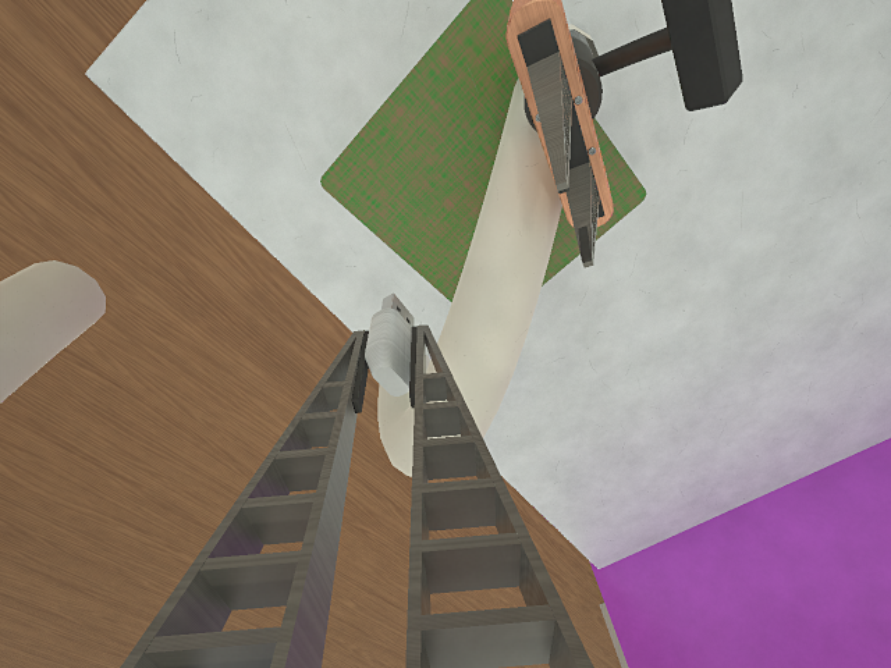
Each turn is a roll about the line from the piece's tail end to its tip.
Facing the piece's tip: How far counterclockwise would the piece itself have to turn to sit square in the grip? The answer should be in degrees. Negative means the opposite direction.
28
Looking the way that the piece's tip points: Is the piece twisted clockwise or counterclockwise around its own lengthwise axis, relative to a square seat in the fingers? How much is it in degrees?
Counterclockwise, 28°
